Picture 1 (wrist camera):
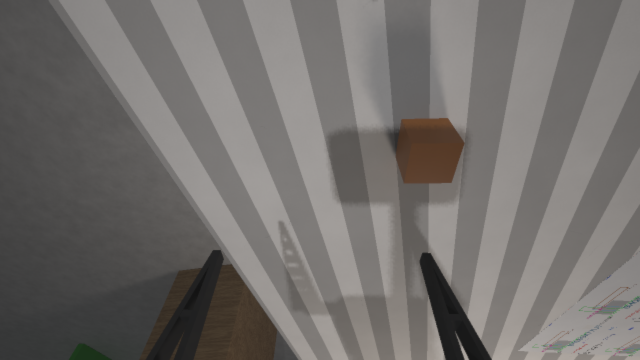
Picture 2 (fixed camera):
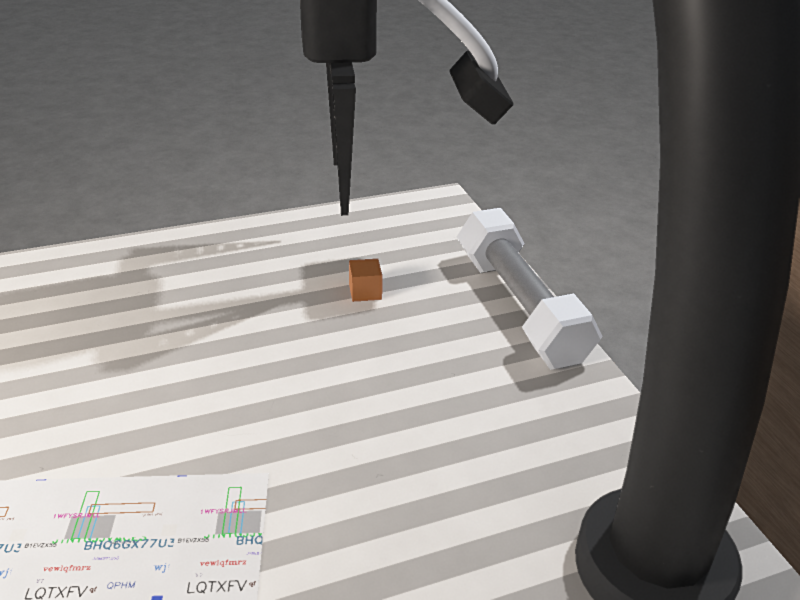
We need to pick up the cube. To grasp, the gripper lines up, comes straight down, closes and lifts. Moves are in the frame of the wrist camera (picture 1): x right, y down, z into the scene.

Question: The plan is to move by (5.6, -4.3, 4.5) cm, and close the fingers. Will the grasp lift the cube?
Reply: Yes.

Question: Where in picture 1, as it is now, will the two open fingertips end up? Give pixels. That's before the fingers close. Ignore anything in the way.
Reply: (345, 160) and (491, 161)
